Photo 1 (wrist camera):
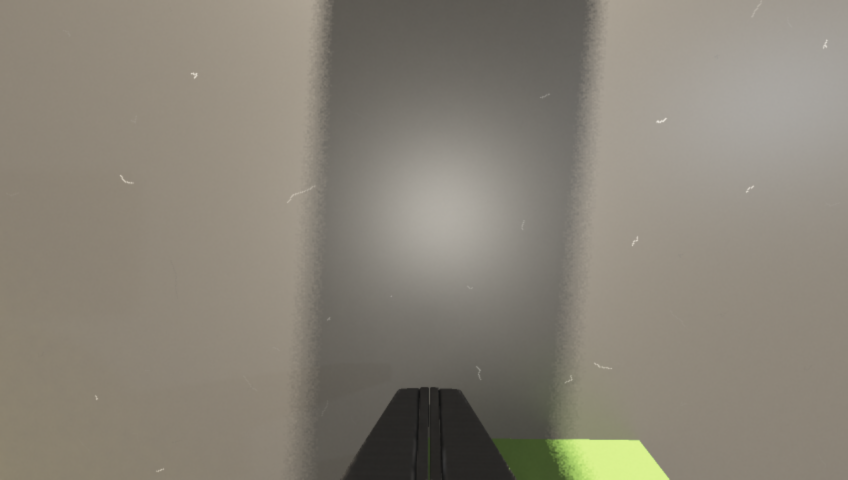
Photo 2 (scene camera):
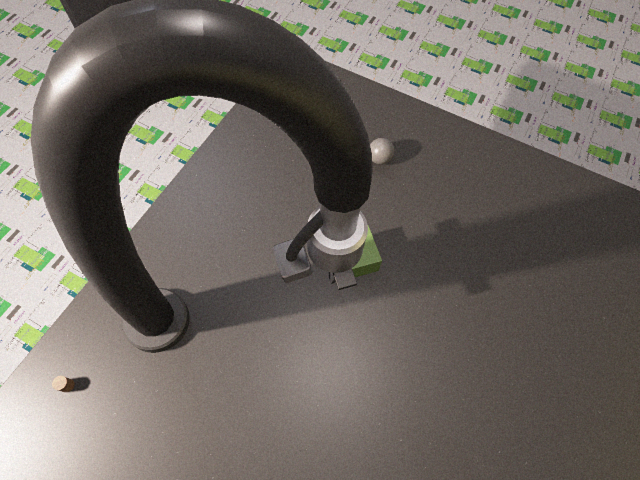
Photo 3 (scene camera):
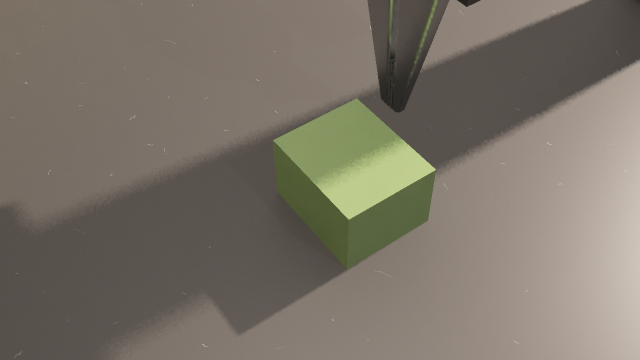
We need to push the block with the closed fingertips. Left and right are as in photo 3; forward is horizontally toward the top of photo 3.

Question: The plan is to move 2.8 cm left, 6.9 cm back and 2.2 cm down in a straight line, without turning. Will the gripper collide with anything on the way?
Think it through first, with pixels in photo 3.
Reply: Path of the gripper's tip: (392, 105) to (343, 229)
Height above the table: 2.0 cm to -0.2 cm
After 2.8 cm, a finger hits the block at (388, 128).
Answer: Yes.
